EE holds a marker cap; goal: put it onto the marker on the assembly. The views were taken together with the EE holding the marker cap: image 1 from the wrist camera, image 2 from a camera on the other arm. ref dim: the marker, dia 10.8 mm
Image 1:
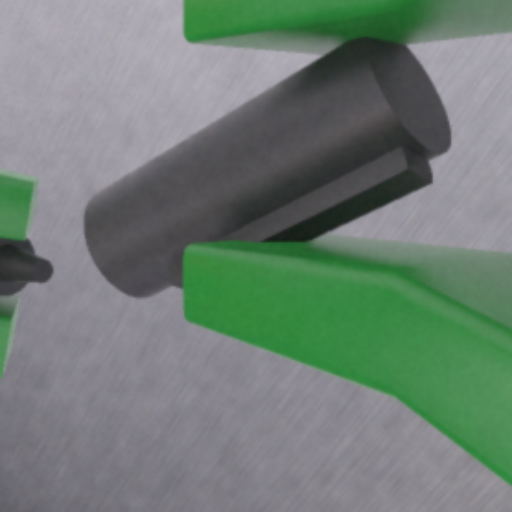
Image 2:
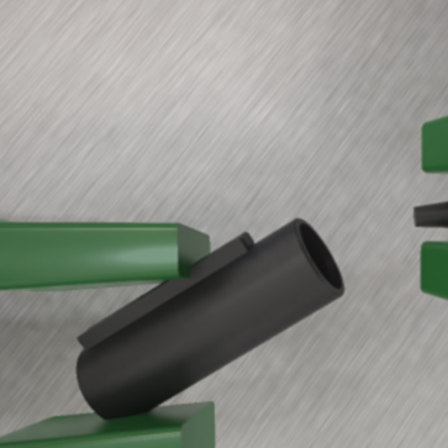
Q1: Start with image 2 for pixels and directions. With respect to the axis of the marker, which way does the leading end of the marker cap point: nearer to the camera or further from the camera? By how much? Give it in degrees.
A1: nearer, 13 degrees
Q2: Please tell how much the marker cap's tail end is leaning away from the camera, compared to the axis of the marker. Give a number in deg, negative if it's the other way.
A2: +13
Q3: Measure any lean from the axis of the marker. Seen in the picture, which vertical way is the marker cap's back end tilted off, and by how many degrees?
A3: Down, 27°
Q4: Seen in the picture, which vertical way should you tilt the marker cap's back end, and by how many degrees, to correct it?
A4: Up, 27°
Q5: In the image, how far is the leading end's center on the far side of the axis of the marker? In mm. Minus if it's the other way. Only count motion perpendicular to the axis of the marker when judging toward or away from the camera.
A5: +3
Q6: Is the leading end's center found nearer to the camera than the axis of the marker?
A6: no
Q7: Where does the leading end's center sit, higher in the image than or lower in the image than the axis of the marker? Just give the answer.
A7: lower
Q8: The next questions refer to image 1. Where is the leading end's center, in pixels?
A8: (125, 243)
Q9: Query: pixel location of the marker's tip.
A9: (42, 271)
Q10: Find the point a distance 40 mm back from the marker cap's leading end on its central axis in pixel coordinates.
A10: (399, 93)
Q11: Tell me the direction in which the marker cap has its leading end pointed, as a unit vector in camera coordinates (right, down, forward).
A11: [-0.70, 0.46, 0.54]
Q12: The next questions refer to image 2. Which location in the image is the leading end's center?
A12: (321, 255)
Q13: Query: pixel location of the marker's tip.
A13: (414, 216)
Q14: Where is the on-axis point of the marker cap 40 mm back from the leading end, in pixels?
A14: (116, 379)
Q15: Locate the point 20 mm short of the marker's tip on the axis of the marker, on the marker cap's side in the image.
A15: (286, 225)
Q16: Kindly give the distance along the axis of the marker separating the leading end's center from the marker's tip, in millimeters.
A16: 15 mm
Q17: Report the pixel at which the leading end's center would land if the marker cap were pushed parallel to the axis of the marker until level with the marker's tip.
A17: (414, 248)
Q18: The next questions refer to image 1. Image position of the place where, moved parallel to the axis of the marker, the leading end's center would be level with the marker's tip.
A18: (64, 234)
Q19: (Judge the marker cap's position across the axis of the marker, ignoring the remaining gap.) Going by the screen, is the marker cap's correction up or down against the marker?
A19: The correction is down on the screen.
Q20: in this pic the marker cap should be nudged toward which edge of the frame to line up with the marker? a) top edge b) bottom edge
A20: b
